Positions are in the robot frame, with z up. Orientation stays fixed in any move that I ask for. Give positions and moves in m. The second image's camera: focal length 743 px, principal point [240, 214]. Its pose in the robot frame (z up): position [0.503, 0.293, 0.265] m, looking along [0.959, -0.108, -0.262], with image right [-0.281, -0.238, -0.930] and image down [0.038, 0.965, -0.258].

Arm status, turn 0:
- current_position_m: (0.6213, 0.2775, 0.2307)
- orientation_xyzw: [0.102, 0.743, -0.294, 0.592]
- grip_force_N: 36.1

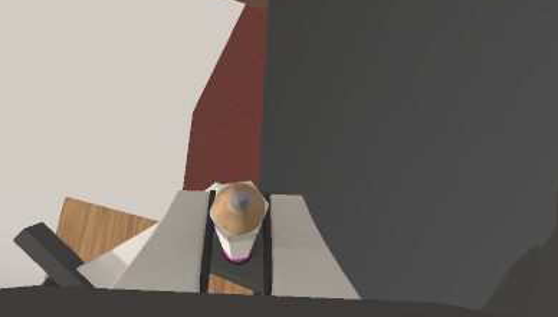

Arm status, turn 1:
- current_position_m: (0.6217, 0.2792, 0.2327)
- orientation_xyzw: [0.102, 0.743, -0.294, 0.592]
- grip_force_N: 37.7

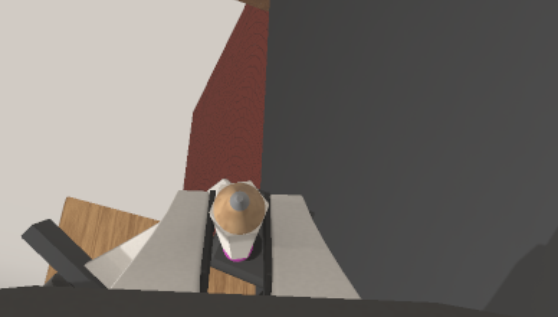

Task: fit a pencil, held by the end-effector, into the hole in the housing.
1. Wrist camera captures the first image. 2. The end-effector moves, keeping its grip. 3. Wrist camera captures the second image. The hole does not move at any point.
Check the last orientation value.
[0.102, 0.743, -0.294, 0.592]
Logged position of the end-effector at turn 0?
(0.6213, 0.2775, 0.2307)
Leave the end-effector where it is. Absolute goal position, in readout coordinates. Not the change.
(0.6217, 0.2792, 0.2327)
